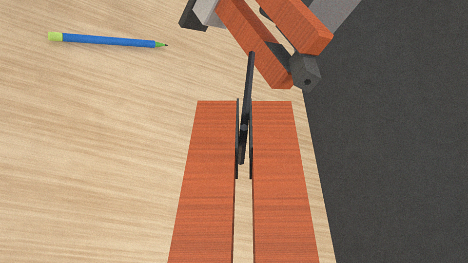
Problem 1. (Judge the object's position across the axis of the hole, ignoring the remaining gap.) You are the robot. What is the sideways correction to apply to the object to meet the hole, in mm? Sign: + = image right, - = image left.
+22 mm
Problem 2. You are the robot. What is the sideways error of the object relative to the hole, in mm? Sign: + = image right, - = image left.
-22 mm
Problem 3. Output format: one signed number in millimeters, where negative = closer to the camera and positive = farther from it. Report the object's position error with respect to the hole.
-20
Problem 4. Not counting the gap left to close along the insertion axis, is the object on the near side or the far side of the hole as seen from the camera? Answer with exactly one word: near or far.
near
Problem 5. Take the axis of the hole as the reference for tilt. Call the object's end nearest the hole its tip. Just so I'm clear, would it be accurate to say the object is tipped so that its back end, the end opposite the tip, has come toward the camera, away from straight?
No
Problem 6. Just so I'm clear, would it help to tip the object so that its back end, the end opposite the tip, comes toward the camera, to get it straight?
Yes
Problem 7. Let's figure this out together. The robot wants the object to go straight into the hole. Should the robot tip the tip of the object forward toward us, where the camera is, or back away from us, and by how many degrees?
Back away from us, 2 degrees.
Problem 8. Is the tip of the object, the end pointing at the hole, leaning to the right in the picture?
Yes
